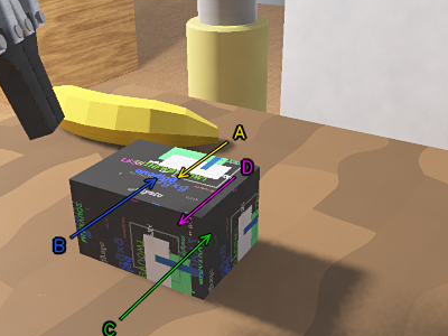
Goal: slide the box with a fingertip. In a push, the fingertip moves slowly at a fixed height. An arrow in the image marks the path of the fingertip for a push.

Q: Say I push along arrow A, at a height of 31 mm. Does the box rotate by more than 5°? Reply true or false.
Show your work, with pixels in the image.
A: The push goes from (227, 142) to (178, 177).
In the image, it goes mostly left.
The center of mass is at (167, 211). Projected to the push's height, it's at (166, 185).
The push's line passes through the center of mass.
Pushing left, through the center of mass, slides it with almost no turn.
Answer: false
